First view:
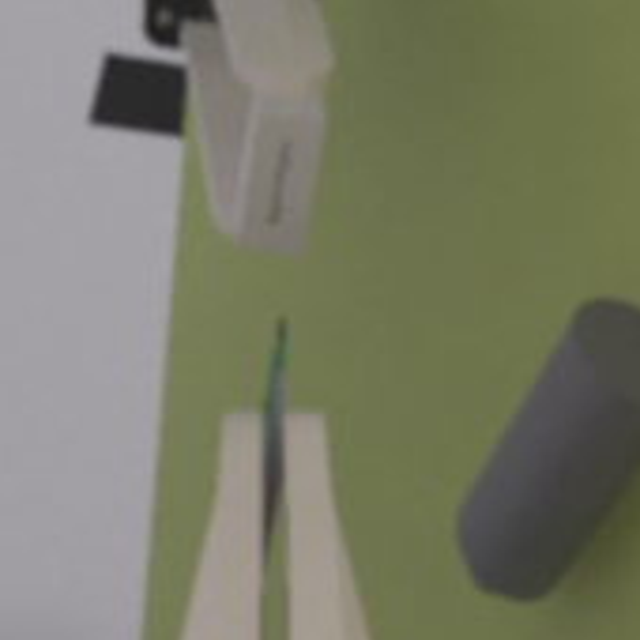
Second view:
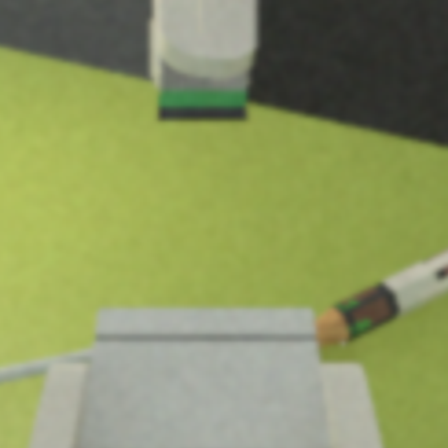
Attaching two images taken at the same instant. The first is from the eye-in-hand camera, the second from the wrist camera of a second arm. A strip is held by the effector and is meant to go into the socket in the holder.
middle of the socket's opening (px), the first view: (279, 185)
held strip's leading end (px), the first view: (272, 369)
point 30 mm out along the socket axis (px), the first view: (281, 276)
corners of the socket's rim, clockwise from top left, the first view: (281, 142), (291, 143), (277, 227), (268, 226)
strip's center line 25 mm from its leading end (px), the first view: (273, 511)
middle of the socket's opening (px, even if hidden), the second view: (205, 343)
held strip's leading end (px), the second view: (202, 120)
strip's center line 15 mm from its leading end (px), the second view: (202, 79)
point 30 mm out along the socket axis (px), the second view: (205, 207)
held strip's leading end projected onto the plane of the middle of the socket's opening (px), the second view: (201, 333)
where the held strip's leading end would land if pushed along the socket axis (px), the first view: (271, 181)
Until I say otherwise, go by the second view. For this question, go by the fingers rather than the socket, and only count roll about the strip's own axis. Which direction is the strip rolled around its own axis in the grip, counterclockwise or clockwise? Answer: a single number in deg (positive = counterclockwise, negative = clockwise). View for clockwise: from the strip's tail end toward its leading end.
-9
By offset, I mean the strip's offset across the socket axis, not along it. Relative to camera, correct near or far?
Far
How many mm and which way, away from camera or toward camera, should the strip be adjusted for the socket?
1.8 mm away from the camera.
